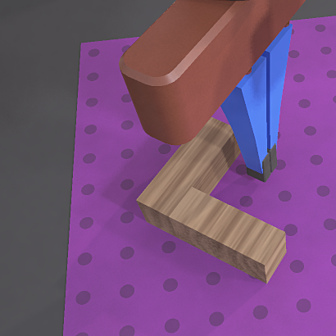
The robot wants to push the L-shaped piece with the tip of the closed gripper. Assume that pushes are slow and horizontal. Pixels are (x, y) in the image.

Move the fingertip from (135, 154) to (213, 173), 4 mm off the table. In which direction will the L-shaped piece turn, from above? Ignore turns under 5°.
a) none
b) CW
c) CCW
b

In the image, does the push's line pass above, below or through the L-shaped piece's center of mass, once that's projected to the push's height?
Above it

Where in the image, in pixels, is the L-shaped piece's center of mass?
(208, 201)
